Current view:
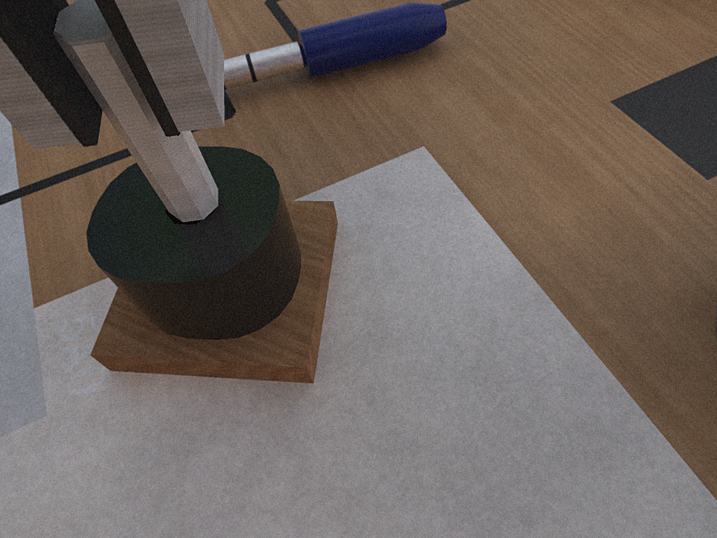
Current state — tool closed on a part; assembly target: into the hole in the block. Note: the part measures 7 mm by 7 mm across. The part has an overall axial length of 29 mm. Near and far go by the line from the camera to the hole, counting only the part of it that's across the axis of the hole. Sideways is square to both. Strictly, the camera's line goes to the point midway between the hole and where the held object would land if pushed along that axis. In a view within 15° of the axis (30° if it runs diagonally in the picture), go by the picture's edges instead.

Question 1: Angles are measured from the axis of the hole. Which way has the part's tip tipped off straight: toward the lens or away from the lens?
Away from the lens, by 6°.
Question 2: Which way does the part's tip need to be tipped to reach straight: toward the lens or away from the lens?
Toward the lens, by 6°.
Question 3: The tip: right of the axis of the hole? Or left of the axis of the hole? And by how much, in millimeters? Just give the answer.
0.5 mm right
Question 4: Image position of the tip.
(194, 201)
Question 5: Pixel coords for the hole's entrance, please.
(191, 204)
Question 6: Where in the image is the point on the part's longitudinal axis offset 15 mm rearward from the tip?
(152, 126)
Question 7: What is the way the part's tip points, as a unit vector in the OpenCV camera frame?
[0.05, 0.47, 0.88]
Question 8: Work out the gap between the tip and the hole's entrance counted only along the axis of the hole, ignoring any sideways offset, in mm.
0.5
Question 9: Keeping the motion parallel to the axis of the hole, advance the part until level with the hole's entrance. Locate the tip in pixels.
(195, 203)
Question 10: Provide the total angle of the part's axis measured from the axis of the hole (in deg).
6
